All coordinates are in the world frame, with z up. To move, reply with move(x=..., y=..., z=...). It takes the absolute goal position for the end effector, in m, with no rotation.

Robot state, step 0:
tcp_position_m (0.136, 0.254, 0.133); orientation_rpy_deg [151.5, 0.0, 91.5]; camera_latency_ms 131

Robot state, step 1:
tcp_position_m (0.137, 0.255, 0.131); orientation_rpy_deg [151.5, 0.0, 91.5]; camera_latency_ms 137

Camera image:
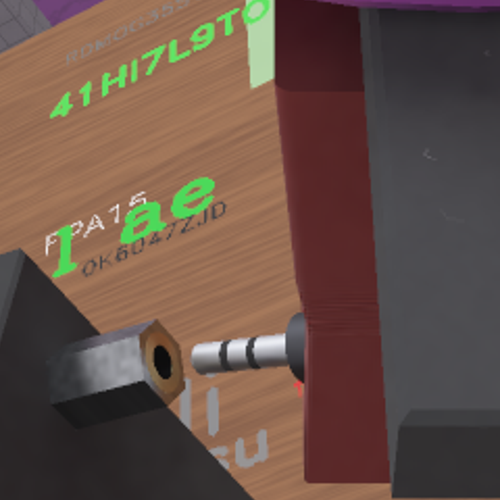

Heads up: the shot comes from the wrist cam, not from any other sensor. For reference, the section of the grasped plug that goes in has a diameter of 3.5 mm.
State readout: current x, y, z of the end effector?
(0.137, 0.255, 0.131)
